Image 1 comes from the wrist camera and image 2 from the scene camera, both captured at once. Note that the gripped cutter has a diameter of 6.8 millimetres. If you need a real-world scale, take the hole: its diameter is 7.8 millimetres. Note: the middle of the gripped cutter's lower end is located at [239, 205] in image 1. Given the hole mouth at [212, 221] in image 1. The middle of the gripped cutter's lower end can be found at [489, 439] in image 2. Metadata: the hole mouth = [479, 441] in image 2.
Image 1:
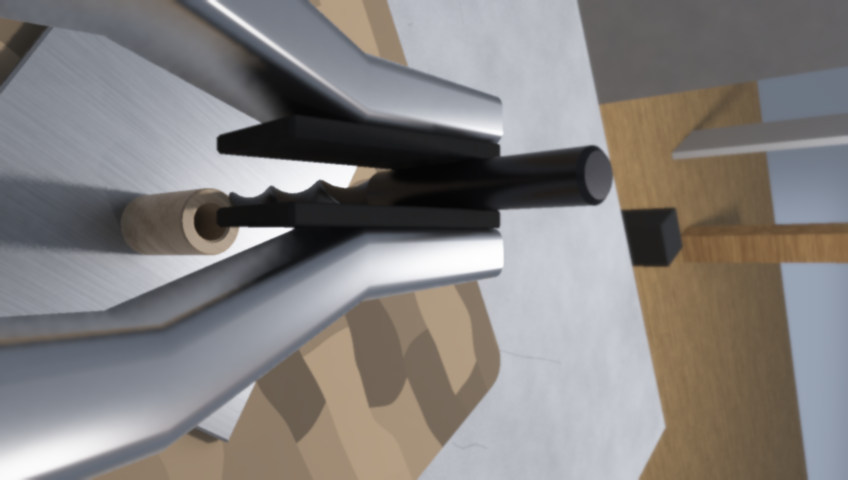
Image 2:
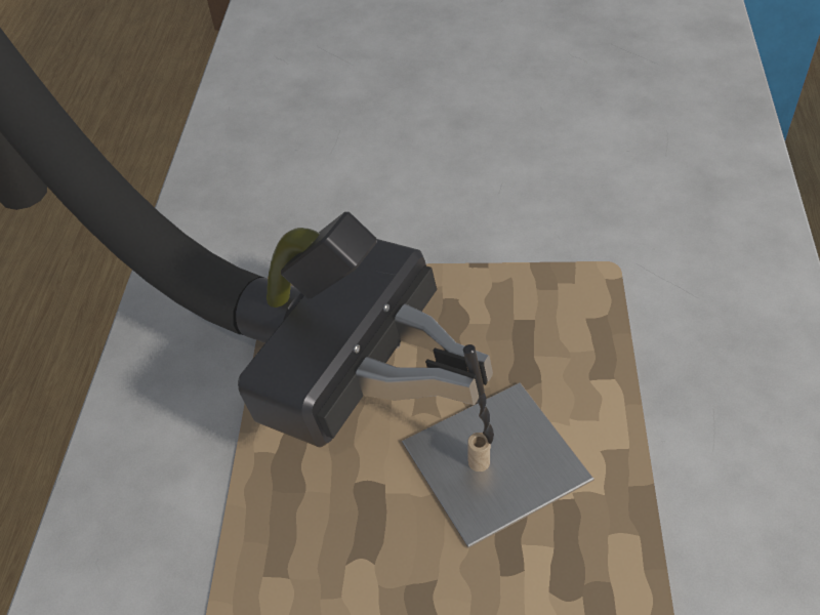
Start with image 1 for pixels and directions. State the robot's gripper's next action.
Swing the gripped cutter's back end 8 degrees to the far side, pivoting on its leading end. Shift the gripped cutter 3 mm toward the bottom of the picture and 6 mm to the near side. Then guide it straight in.
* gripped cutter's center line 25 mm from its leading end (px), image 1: [302, 200]
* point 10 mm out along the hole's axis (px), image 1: [241, 220]
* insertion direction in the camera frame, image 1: [-0.77, 0.01, 0.64]
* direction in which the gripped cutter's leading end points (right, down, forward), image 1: [-0.67, 0.00, 0.74]
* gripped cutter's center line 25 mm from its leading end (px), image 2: [484, 415]
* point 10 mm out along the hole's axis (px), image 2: [478, 432]
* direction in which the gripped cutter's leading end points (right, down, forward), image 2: [0.19, 0.68, 0.71]
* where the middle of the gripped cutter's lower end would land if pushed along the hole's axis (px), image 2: [489, 440]
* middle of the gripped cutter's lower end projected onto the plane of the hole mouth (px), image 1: [235, 205]
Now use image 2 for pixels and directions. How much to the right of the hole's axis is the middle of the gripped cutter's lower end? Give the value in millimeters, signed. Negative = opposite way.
7
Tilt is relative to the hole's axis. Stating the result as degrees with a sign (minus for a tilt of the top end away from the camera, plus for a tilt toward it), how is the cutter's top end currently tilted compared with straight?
-3°
